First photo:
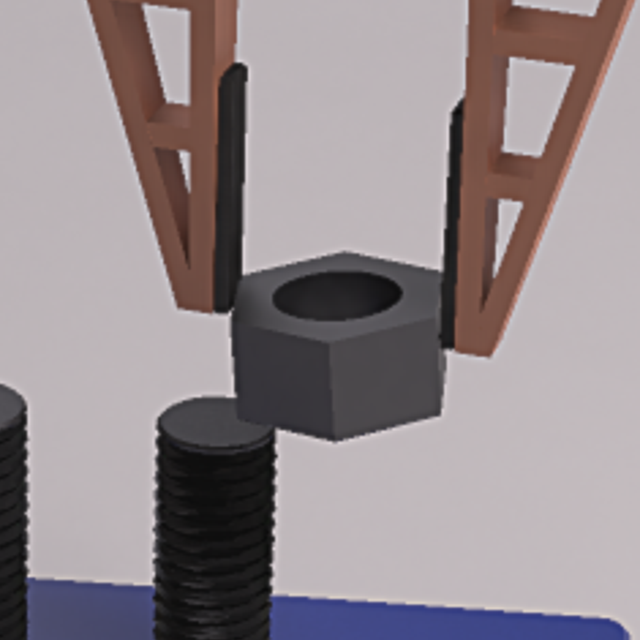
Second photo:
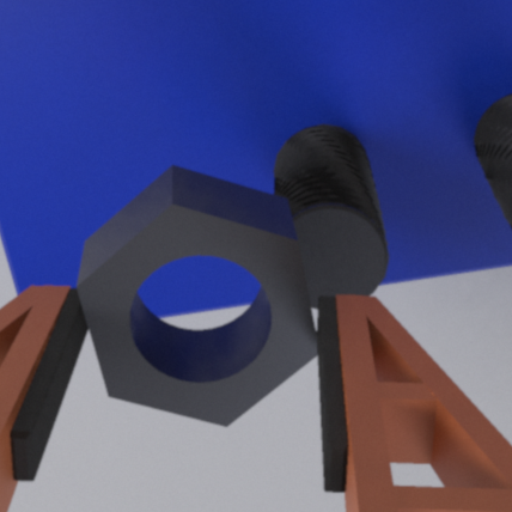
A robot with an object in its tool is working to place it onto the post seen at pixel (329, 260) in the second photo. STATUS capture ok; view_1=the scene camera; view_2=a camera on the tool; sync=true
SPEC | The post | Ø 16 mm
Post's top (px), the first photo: (216,421)
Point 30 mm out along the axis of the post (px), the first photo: (221,206)
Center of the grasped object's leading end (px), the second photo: (198,271)
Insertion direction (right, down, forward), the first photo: [-0.07, 0.89, 0.45]
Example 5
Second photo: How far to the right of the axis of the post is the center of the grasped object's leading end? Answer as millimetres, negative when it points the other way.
-17
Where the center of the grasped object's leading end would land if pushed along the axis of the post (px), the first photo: (341,444)
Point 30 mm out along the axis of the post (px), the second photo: (339,371)
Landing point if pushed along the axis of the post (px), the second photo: (202,249)
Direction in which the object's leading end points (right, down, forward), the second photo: [-0.06, -0.39, 0.92]
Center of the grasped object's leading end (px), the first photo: (343,394)
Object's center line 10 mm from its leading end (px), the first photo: (338,322)
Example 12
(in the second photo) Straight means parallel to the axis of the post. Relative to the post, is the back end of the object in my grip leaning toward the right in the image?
Yes
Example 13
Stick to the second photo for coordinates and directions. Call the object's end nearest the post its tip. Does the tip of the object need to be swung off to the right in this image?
Yes.
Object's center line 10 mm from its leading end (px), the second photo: (200,306)
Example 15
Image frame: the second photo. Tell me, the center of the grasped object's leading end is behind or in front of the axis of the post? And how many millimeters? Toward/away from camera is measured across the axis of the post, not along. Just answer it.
In front, 1 mm
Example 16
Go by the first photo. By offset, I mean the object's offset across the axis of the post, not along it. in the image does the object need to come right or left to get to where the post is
left
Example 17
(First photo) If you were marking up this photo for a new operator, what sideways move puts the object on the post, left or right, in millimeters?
Left, 16 mm
